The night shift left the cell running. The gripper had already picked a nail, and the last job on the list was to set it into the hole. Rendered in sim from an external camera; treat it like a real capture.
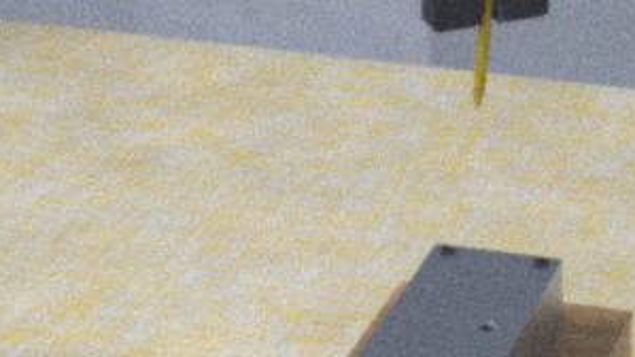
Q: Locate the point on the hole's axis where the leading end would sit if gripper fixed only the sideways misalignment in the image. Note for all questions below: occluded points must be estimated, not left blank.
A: [485, 111]

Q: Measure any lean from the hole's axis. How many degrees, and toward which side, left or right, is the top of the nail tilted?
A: 6 degrees, right

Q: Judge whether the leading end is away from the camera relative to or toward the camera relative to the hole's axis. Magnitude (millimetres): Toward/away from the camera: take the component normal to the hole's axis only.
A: away, 1 mm

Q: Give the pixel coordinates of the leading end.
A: [476, 110]

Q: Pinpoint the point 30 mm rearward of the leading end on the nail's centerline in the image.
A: [486, 5]

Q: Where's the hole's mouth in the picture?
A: [487, 326]

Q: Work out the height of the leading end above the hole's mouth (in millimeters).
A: 67 mm

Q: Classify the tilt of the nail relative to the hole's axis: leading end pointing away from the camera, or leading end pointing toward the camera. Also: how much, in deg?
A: toward, 2°

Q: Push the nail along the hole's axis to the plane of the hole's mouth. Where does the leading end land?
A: [478, 324]

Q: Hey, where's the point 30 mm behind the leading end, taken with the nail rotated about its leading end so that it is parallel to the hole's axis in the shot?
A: [475, 6]

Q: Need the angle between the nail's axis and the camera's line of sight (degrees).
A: 69°

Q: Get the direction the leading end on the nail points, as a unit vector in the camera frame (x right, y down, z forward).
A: [-0.03, 0.90, 0.44]
